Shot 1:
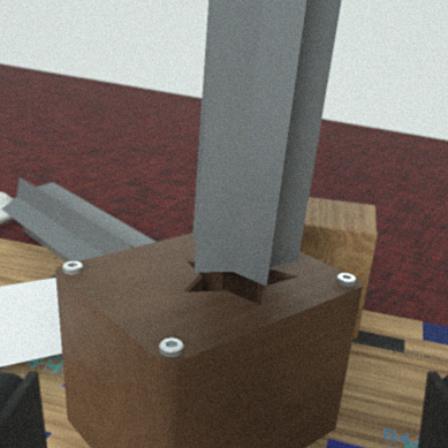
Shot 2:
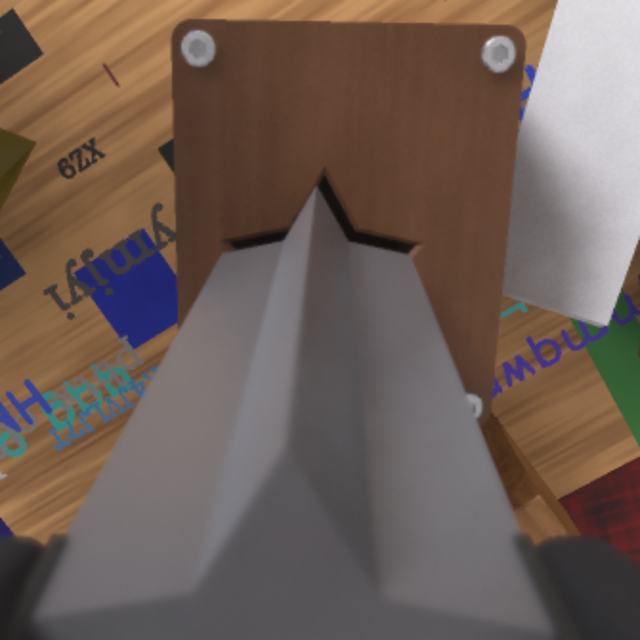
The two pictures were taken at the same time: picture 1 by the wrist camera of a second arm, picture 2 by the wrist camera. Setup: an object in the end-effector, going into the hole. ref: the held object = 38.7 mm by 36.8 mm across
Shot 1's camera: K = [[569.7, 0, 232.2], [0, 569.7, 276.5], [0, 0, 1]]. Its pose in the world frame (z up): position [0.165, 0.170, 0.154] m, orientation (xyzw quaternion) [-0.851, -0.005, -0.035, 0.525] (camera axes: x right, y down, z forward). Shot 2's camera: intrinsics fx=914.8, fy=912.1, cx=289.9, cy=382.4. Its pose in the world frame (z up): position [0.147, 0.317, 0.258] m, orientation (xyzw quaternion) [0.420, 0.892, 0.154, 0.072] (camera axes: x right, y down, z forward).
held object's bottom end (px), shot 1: [240, 257]
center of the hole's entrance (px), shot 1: [235, 275]
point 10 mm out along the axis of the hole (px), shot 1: [237, 249]
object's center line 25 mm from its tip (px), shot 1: [248, 189]
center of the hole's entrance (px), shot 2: [322, 274]
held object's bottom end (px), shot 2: [315, 284]
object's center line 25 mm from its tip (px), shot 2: [313, 316]
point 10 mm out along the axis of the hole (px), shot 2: [323, 285]
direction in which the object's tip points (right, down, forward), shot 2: [0.04, -0.34, 0.94]
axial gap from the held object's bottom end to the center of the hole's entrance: 7.3 mm
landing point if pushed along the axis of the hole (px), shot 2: [314, 276]
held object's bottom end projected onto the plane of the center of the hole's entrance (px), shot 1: [239, 276]

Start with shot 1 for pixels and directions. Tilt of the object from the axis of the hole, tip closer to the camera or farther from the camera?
farther

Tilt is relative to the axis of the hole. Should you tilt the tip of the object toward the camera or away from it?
toward

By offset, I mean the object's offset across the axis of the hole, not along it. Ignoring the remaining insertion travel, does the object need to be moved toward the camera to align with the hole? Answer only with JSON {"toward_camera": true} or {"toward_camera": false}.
{"toward_camera": false}

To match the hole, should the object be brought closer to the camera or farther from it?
Farther

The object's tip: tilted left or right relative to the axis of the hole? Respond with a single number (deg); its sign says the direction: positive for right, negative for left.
-2

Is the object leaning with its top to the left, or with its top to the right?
Top to the right
